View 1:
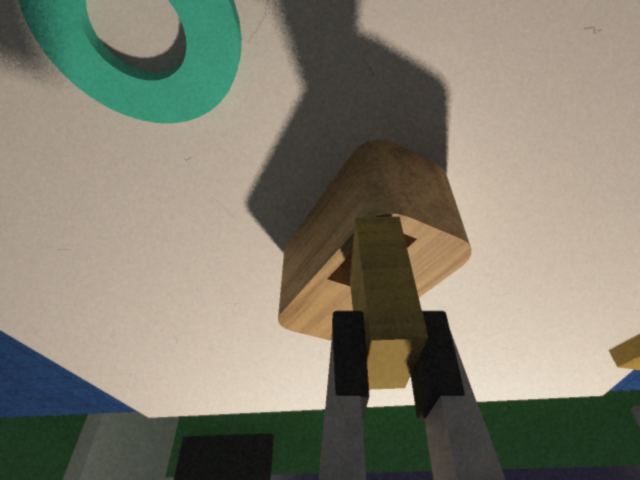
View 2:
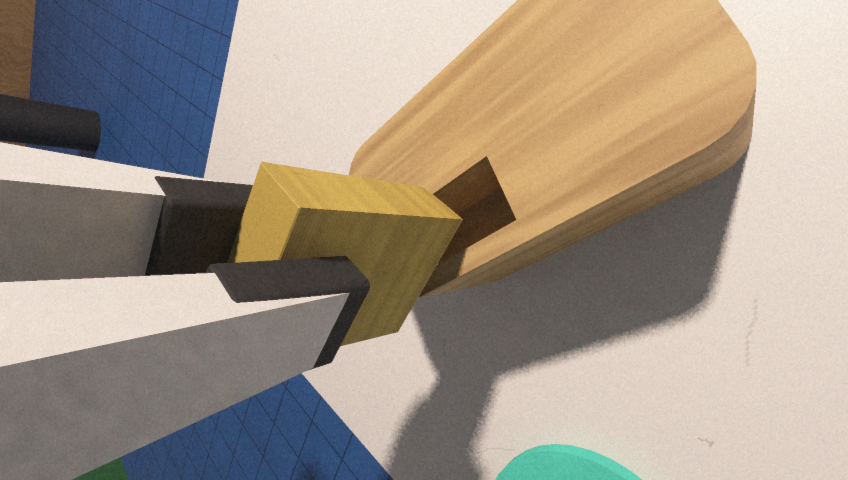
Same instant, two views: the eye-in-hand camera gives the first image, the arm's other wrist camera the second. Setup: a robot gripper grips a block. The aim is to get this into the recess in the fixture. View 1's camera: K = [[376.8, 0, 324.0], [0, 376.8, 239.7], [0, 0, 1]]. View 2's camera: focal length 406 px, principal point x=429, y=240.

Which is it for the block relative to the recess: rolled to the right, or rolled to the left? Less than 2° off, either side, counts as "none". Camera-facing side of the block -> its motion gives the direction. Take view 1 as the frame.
left
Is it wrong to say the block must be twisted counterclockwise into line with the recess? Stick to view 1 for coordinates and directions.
Yes
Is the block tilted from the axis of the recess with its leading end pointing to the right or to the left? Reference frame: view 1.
left
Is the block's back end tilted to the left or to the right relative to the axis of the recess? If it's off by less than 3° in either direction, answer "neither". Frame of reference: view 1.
neither
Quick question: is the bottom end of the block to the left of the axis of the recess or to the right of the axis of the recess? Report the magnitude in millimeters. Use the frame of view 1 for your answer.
right, 1.5 mm
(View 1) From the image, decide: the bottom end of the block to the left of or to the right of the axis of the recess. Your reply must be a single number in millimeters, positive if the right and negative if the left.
1.5
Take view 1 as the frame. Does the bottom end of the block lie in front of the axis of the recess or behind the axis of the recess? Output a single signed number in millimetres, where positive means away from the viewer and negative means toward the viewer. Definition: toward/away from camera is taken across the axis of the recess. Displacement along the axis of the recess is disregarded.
-10.8
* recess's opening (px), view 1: x=369, y=260
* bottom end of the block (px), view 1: x=372, y=251
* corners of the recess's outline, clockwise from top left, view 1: x=379, y=223, x=417, y=238, x=360, y=289, x=326, y=279
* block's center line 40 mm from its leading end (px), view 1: x=389, y=360
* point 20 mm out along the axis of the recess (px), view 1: x=373, y=305
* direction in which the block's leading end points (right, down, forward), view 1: [-0.04, -0.76, 0.65]
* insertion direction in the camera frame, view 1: [0.00, -0.76, 0.65]
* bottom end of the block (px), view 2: x=411, y=261
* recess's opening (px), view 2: x=441, y=225
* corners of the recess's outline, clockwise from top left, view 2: x=382, y=229, x=486, y=155, x=516, y=219, x=402, y=284
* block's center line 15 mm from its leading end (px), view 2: x=366, y=264
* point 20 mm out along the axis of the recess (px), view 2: x=385, y=224
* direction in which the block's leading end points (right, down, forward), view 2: [0.64, 0.00, 0.77]
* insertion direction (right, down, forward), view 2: [0.61, -0.02, 0.79]
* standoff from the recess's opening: 4.4 mm
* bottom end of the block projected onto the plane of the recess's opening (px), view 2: x=422, y=260
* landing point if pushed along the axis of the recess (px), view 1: x=371, y=241
